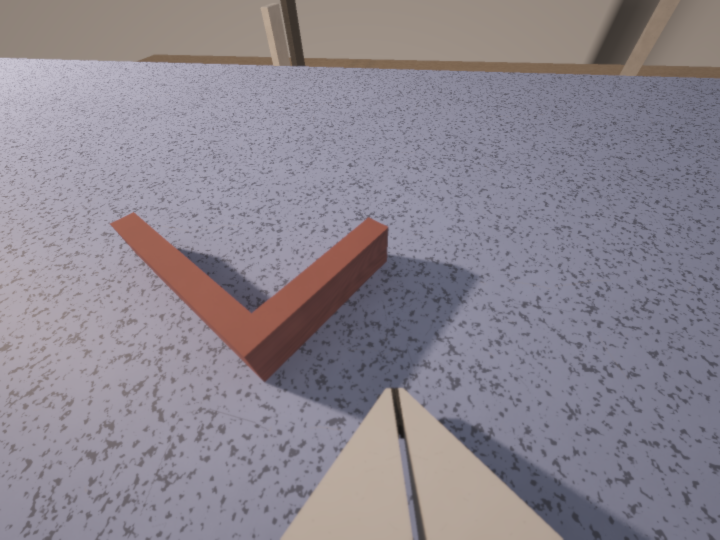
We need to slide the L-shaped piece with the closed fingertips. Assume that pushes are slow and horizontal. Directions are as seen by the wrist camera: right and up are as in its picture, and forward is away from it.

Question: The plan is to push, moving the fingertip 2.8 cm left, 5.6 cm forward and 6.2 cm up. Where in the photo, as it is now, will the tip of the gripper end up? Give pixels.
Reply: (340, 260)

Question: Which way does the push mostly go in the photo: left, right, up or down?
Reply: up

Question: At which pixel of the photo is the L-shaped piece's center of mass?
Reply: (243, 284)

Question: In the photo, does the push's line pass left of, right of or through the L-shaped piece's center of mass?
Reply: Right of it

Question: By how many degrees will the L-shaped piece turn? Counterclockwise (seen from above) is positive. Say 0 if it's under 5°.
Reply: 13

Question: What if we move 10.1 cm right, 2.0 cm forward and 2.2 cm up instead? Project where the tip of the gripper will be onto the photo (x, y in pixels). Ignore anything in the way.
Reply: (582, 334)
